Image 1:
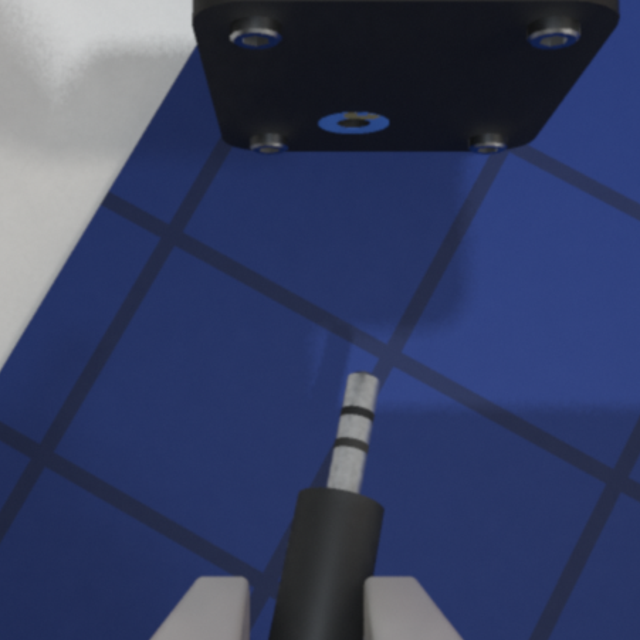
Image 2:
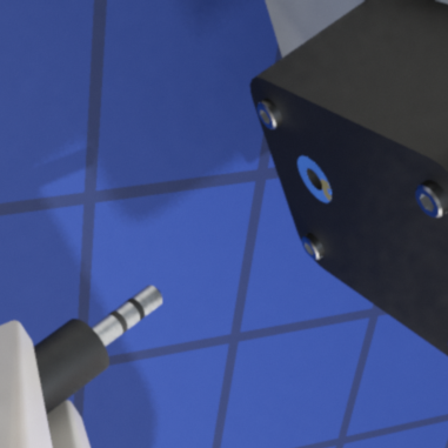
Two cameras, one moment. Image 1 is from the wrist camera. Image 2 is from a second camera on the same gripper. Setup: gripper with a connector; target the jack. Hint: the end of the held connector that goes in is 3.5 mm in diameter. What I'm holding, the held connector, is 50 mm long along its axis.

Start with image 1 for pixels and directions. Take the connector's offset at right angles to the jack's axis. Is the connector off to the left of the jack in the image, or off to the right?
It's off to the right.

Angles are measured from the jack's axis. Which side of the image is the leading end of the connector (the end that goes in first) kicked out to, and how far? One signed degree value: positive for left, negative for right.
-10°

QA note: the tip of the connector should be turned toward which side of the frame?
Left

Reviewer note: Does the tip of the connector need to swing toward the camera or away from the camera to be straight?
The tip needs to swing 19° toward the camera.
